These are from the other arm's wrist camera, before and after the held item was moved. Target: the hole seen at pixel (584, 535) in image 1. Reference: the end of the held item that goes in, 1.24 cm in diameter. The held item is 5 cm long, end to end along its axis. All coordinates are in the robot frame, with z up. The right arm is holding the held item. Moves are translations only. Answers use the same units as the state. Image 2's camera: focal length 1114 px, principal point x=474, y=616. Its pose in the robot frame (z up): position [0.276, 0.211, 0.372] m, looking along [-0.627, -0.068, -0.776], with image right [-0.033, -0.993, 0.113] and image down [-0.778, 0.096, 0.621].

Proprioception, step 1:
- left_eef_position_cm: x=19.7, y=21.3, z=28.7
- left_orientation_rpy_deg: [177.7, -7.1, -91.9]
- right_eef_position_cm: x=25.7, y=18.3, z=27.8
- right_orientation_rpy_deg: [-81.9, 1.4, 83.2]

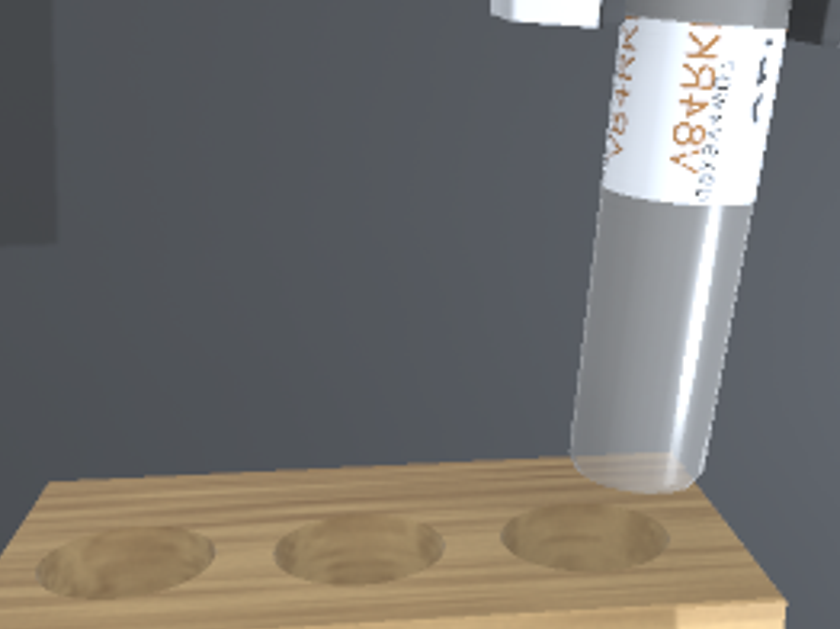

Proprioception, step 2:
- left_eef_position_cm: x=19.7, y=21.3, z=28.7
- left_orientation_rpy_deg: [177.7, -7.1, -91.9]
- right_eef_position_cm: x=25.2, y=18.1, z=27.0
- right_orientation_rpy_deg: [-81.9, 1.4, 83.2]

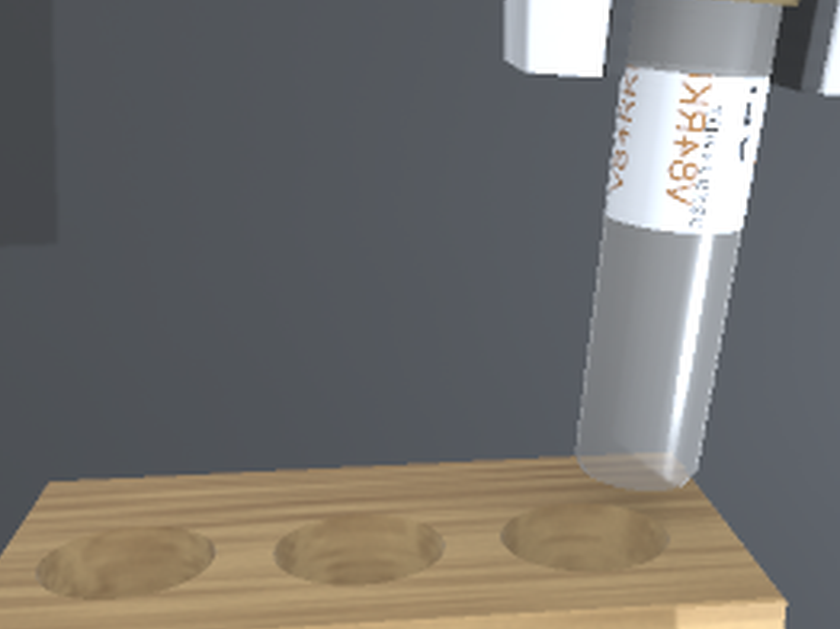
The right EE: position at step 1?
x=25.7, y=18.3, z=27.8
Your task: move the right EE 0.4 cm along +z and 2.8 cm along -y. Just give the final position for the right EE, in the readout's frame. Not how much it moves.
x=25.2, y=15.3, z=27.4
